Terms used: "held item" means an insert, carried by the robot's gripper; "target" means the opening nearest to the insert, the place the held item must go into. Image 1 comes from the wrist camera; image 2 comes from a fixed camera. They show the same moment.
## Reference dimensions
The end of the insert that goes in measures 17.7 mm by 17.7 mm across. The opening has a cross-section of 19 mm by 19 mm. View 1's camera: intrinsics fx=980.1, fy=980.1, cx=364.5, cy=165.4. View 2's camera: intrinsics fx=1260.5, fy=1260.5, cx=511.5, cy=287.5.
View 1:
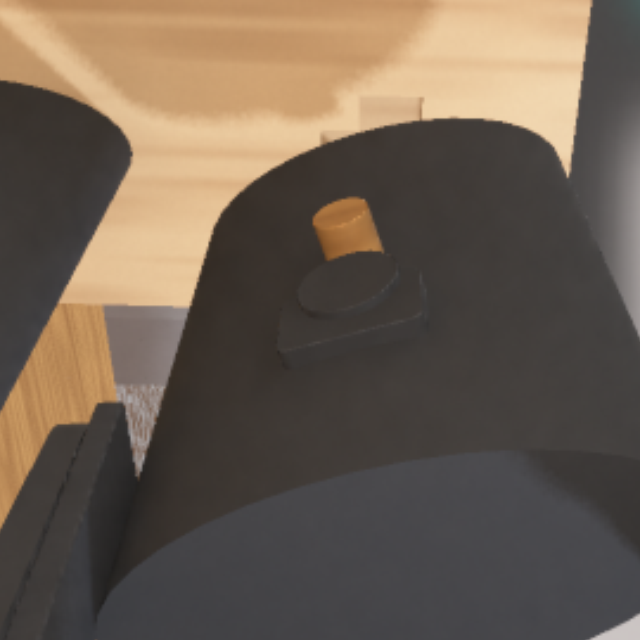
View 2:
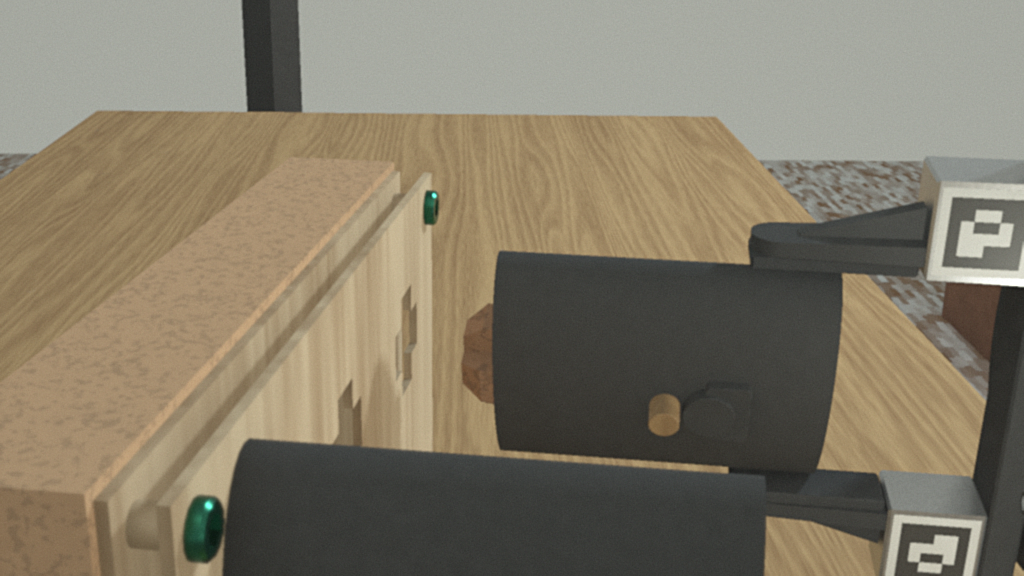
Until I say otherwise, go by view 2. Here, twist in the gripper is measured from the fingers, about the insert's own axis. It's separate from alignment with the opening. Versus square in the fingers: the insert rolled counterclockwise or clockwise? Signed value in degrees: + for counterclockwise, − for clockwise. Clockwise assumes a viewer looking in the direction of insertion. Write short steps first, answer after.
Across its tip, its midline runs from (465, 328) to (468, 375)
Square in the fingers, that would run from (466, 324) to (466, 380)
So it's rolled about 15° counterclockwise
=> 15

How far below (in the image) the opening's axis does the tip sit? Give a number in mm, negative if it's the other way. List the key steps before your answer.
Tip at (466, 352), opening at (406, 340)
Gap along the axis ≈ 11.4 mm
Pushed straight in, it lands at (405, 348)
Its miss has a component of 8.3 px toward the bottom of the picture
Scale that way ≈ 5.46 px/mm
Offset = 8.3 / 5.46 = 1.5 mm
=> 1.5

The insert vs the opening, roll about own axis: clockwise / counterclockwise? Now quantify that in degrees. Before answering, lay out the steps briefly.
Across its tip, its midline runs from (465, 328) to (468, 375)
Matched to the opening, that would run from (466, 323) to (466, 381)
So it's rolled about 19° counterclockwise
=> counterclockwise, 19°

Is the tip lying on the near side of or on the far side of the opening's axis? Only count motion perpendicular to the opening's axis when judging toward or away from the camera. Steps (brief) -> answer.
View 2: tip at (466, 352), opening at (406, 340)
View 1: tip at (382, 186), opening at (388, 160)
Let g be the gap along the axis, d the offset away from view 2's camera, and s the offset downward in view 2
s ≈ 1.5 mm
In view 2 it looks 11.0 mm out along the axis: 0.98 g + 0.19 d = 11.0
In view 1 it looks 3.3 mm out along the axis: 0.41 g + 0.81 d - 0.42 s = 3.3
Solving: g = 11.4 mm, d = -0.9 mm
=> near side
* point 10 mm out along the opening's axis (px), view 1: (390, 191)
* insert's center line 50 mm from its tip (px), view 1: (392, 449)
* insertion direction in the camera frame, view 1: [0.00, -0.41, 0.91]
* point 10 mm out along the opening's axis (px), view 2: (460, 343)
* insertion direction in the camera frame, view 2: [-0.99, -0.06, 0.11]
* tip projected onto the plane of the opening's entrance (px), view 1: (381, 150)
